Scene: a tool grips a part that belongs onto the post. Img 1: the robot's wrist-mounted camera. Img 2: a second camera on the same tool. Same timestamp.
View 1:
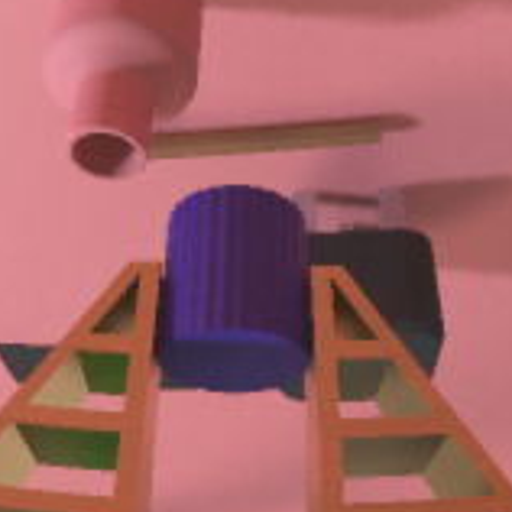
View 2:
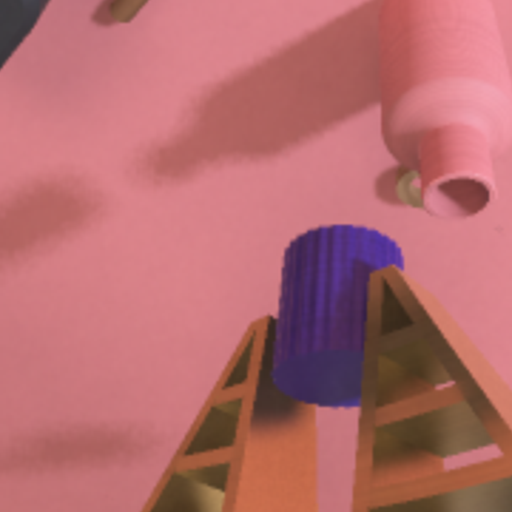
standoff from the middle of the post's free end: 7.6 mm
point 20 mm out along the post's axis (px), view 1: (86, 269)
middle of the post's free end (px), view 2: (459, 198)
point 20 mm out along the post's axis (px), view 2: (470, 299)
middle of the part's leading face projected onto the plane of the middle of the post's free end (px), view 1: (238, 185)
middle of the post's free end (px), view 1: (105, 155)

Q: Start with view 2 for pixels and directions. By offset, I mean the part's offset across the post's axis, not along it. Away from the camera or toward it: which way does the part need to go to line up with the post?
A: toward

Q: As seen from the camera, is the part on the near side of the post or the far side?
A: far
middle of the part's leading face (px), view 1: (236, 225)
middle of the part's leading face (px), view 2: (343, 261)
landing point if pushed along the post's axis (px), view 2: (344, 225)
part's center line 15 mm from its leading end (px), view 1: (234, 315)

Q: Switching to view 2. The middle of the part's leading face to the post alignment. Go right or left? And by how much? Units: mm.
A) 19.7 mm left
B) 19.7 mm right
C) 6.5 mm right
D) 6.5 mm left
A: B

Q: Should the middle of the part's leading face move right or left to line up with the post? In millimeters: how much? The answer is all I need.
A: right, 19.7 mm

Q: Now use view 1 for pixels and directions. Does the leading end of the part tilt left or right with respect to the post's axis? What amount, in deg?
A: 0.0 deg
